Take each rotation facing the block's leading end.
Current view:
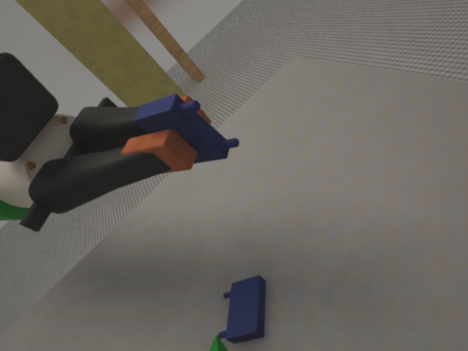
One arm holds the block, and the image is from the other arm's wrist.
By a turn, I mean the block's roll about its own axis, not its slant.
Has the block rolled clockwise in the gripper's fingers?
No
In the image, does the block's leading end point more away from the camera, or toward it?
Toward
